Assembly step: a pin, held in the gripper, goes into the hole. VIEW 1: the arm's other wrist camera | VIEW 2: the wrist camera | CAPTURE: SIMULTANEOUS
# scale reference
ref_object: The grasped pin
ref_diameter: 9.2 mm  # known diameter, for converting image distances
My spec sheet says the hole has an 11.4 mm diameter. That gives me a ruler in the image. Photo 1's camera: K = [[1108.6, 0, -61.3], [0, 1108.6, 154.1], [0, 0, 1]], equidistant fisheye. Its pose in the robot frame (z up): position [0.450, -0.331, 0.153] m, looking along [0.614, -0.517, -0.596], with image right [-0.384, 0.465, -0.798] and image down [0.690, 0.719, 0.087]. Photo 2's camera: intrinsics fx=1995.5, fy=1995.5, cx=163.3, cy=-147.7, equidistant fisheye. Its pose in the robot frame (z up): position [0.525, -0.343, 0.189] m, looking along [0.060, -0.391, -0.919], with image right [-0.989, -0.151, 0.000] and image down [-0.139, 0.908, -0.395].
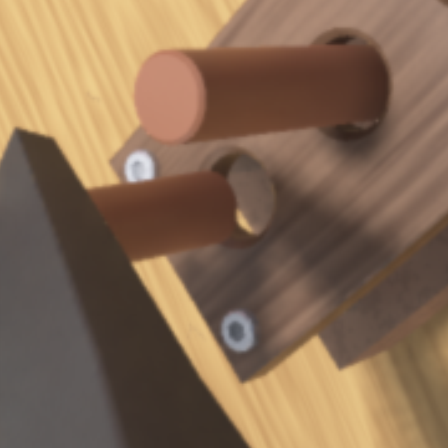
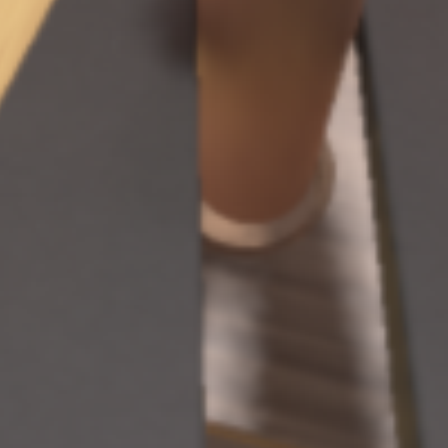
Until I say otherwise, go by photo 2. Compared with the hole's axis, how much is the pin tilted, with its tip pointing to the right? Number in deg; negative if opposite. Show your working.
Tip at (251,165)
30 mm back along its center line: (272,39)
If it were straight, that would be at (272,40)
The difference has a component of 0.2 px to the right
At about 16.84 px/mm, that's 0.2 / 16.84 = 0.0 mm
Its back end leans asin(0.0 / 30) = 0° that way
Answer: 0
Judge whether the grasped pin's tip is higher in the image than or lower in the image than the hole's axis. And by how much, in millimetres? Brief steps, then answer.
Tip at (251,165), hole at (248,171)
Gap along the axis ≈ 5.5 mm
Pushed straight in, it lands at (248,182)
Its miss has a component of 11.7 px toward the bottom of the picture
Scale that way ≈ 12.69 px/mm
Offset = 11.7 / 12.69 = 0.9 mm
Answer: 0.9 mm lower
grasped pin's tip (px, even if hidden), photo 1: (211,207)
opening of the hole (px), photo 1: (233,197)
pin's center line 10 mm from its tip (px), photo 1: (158,217)
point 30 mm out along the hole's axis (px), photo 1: (64,228)
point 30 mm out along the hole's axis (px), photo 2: (267,53)
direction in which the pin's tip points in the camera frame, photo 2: [0.00, 0.40, 0.92]
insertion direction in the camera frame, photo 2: [0.00, 0.40, 0.92]
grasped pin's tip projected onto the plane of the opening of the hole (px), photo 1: (238,202)
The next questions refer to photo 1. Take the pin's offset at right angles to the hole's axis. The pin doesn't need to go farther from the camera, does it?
Yes, it does.
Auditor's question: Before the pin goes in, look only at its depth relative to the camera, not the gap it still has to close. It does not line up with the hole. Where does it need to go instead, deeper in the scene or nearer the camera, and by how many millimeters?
Deeper in the scene, 0.6 mm
